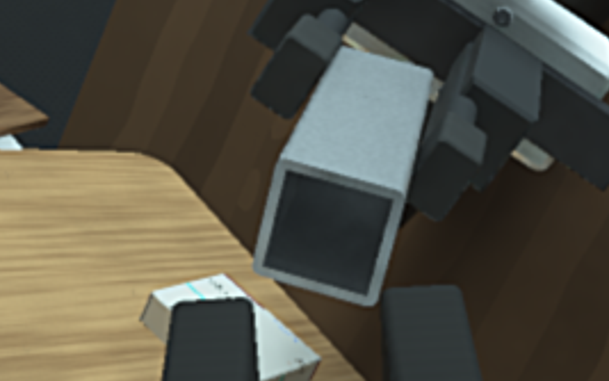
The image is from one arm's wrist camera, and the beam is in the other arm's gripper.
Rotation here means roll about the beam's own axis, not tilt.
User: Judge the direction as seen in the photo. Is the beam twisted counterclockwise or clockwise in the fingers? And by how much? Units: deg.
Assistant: counterclockwise, 19°
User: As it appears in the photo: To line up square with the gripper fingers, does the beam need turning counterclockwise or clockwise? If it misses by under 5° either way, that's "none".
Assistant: clockwise
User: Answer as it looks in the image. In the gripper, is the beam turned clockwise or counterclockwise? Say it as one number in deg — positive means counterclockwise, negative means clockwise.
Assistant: 19
